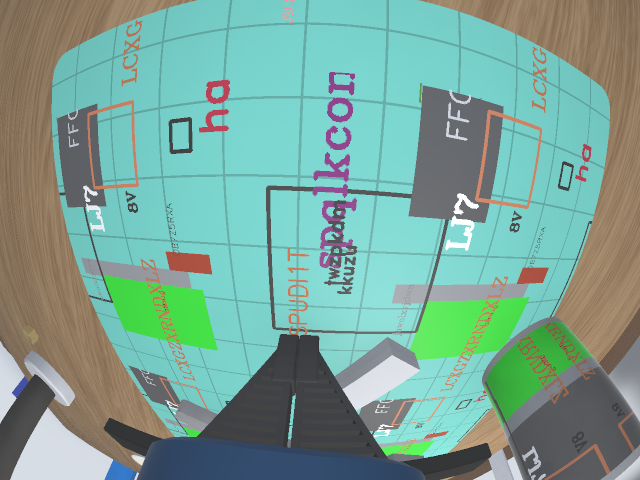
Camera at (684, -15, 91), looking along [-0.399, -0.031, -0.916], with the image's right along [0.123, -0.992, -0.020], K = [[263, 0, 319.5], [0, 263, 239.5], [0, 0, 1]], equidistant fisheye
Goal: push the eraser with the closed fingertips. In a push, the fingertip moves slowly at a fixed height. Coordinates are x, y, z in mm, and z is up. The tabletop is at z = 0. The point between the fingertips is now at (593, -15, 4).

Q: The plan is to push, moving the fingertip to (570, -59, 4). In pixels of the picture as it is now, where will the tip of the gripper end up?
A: (377, 377)

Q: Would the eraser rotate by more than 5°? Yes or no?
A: Yes

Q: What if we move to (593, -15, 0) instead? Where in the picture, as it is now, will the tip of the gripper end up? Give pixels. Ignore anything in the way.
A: (300, 337)

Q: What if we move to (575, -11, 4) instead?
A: (288, 365)

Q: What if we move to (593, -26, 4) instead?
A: (321, 346)
